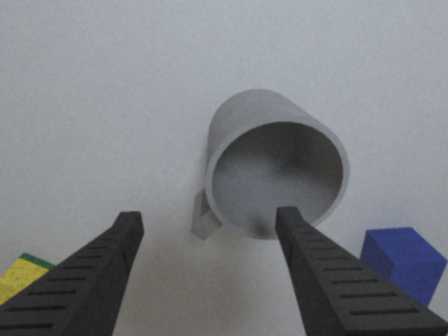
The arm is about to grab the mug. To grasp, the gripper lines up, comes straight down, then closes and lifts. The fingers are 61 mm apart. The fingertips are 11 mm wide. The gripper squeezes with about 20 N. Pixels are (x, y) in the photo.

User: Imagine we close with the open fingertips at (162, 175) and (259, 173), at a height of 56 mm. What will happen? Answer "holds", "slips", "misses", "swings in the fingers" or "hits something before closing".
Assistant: holds
